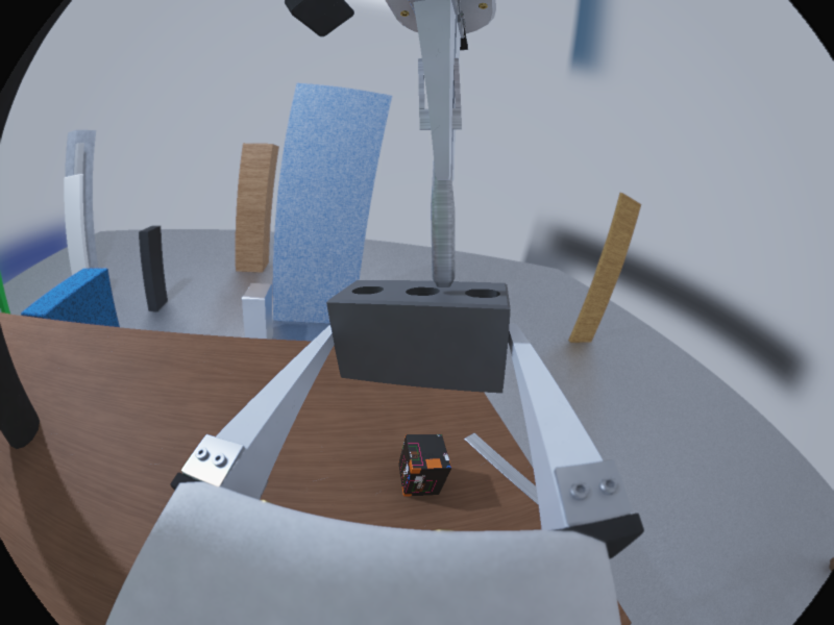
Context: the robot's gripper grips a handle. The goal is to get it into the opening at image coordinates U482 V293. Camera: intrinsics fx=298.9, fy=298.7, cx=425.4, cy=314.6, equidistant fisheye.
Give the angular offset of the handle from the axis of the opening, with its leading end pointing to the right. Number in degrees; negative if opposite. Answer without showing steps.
-1

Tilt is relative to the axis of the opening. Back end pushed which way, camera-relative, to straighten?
Toward the camera.

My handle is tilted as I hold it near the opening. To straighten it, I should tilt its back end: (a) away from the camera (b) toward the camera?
b

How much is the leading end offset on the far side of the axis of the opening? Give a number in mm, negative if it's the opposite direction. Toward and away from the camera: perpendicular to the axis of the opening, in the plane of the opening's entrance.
0.6

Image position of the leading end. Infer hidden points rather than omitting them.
(443, 286)

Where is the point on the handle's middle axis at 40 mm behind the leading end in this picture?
(442, 198)

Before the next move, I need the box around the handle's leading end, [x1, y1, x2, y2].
[436, 285, 450, 287]

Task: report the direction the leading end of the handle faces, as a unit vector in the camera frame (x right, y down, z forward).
[0.02, 0.94, 0.33]

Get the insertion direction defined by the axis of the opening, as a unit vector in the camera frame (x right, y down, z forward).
[0.04, 0.92, 0.38]

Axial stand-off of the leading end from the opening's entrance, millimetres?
3.1 mm

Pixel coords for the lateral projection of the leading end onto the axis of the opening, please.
(482, 286)

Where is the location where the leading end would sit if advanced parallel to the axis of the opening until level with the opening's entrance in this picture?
(443, 292)
